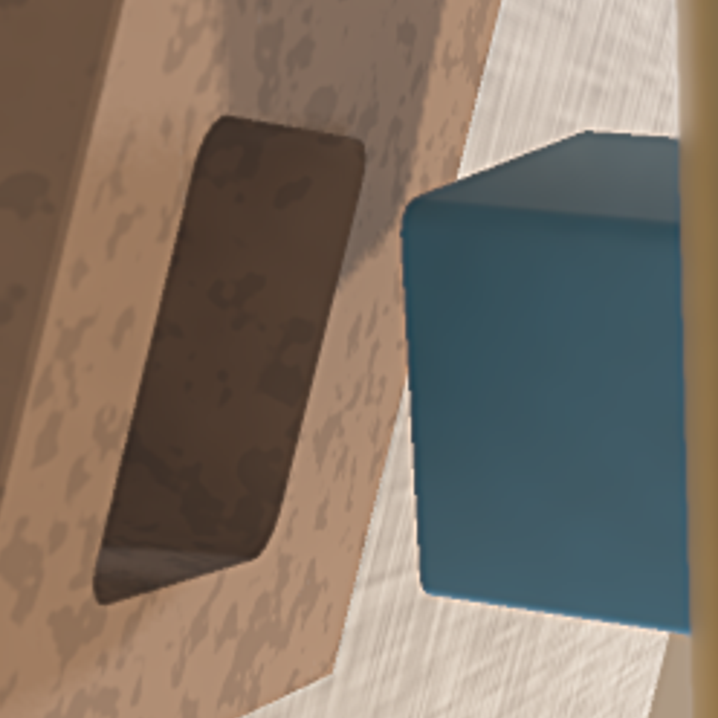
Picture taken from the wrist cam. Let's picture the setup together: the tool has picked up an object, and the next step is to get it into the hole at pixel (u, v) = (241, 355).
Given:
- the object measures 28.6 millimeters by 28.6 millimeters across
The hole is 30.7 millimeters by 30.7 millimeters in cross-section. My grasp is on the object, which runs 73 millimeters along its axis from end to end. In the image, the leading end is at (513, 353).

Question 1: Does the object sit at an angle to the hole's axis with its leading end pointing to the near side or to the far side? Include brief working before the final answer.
If it were straight, the object would be seen about 76° from end-on
It's seen about 61° from end-on
Its rear end leans 76 - 61 = 15° to the near side, so its leading end points to the far side
=> far side
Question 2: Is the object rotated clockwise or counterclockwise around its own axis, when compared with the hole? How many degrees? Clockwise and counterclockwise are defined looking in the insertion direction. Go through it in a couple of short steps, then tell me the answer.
Across its leading end, its midline runs from (505, 161) to (521, 536)
Matched to the hole, that would run from (532, 158) to (494, 547)
So it's rolled about 16° counterclockwise
=> counterclockwise, 16 degrees
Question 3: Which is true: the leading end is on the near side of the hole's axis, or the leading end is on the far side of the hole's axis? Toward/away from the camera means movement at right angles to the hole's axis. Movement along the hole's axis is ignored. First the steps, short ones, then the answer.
Leading end at (513, 353), hole at (241, 355)
Gap along the axis ≈ 12.4 mm
Pushed straight in, it lands at (354, 309)
Its miss has a component of 95.3 px to the far side
Scale that way ≈ 4.76 px/mm
Offset = 95.3 / 4.76 = 20.0 mm
=> far side
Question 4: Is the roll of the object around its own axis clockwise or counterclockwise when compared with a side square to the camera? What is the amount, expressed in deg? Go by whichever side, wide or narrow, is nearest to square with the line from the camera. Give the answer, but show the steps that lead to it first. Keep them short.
Across its leading end, its midline runs from (505, 161) to (521, 536)
Square to the camera, that would run from (536, 159) to (490, 547)
So it's rolled about 18° counterclockwise
=> counterclockwise, 18 degrees
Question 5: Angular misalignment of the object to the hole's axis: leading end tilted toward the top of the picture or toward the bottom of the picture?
down
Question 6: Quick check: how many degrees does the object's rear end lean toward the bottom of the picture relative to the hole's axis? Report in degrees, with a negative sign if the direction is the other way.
-8
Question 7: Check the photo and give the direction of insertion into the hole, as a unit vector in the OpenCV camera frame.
[-0.96, -0.26, 0.10]
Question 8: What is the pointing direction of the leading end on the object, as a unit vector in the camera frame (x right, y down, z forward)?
[-0.93, -0.10, 0.34]
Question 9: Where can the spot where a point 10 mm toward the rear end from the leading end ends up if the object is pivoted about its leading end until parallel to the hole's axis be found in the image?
(643, 388)
